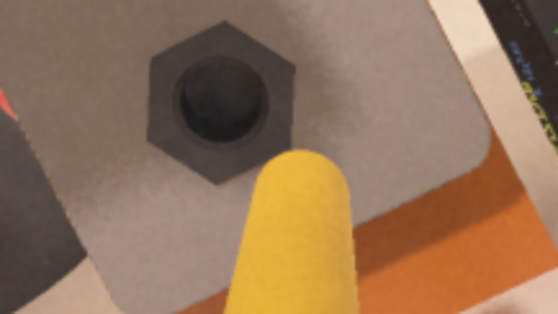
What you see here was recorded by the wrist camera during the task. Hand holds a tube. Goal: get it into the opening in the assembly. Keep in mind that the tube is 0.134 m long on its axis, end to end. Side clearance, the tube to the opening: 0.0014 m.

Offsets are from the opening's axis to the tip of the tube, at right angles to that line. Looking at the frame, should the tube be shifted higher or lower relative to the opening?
Higher
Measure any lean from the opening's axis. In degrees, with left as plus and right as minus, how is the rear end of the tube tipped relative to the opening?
+4°
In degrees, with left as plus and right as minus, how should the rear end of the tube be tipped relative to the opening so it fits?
-4°
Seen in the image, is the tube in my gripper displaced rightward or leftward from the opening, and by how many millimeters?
Rightward, 12.8 mm
